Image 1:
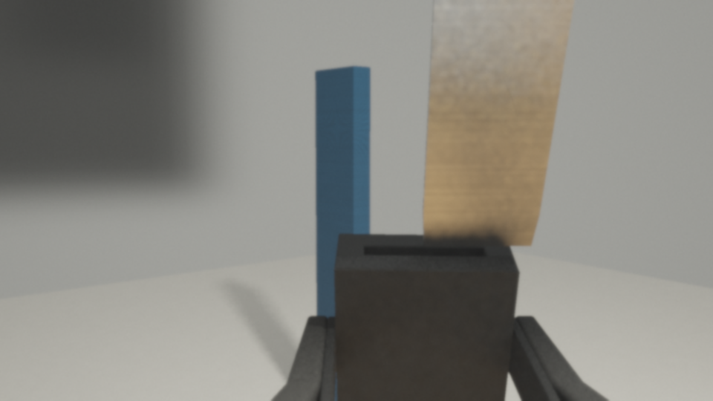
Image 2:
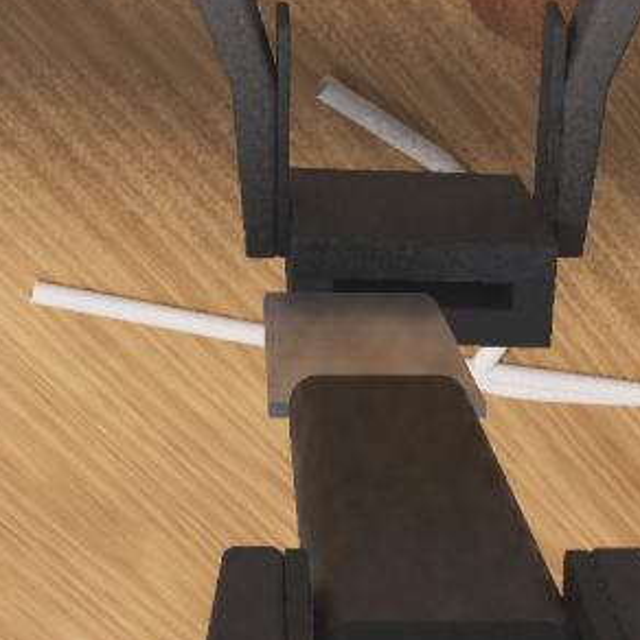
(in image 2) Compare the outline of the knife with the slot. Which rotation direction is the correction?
Clockwise
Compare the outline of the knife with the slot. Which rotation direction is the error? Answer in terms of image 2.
Counterclockwise
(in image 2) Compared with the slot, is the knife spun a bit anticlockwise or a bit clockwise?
anticlockwise
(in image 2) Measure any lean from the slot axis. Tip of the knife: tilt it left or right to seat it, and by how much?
Right by 2°
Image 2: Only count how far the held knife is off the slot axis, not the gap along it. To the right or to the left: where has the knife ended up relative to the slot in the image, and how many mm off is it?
To the left, 10.8 mm
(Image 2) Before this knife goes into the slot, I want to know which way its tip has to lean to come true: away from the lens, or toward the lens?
Toward the lens
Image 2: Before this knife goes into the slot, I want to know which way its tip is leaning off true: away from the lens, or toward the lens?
Away from the lens
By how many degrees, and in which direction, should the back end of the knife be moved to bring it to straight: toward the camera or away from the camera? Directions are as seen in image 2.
6°, away from the camera
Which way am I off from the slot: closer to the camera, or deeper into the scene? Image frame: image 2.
Closer to the camera.
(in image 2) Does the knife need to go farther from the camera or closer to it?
Farther from the camera, by 2.9 mm.
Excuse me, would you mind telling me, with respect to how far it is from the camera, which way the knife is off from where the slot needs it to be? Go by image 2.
Too near the camera
